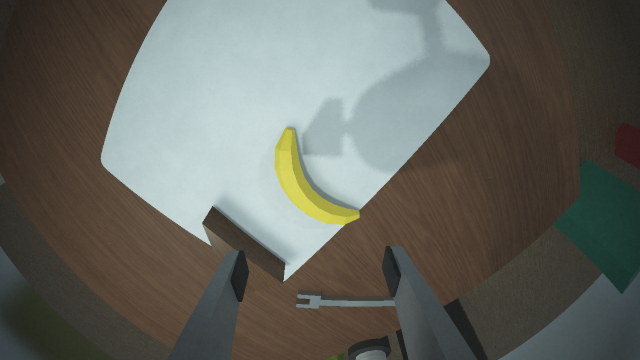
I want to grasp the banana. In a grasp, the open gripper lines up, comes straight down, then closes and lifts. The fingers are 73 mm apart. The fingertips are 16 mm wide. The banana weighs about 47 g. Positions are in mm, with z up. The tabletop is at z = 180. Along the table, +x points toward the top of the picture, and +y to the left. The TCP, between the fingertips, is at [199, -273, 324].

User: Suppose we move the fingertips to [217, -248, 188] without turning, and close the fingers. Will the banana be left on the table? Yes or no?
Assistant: No

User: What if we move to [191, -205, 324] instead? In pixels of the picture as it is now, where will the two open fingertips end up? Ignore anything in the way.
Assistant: [150, 262] and [257, 270]

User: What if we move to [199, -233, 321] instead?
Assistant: [184, 252] and [309, 255]

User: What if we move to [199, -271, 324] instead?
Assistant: [243, 261] and [380, 257]

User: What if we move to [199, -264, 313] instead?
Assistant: [236, 247] and [364, 245]
